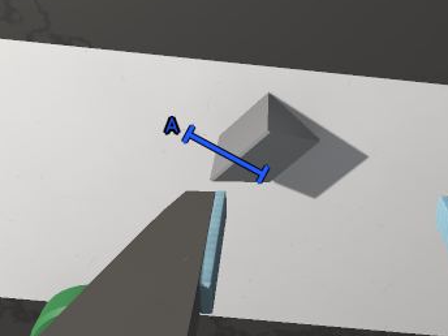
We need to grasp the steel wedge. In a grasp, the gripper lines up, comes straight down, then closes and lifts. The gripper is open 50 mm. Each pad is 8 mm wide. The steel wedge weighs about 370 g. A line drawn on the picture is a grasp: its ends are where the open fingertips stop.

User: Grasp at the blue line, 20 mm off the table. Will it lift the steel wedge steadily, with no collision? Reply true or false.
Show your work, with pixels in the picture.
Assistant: Open fingertips: (188, 134) and (262, 174)
Way in: clear.
The fingers overlap it by 25 mm from their tips.
Width at the pads: 28 mm
Once gripped, the pads press on it about 25° from head-on.
Weight: about 370 g
Center of mass: (261, 144), 19 mm horizontally from the middle of where it's gripped
That's more twist than the pads can resist.
Answer: false
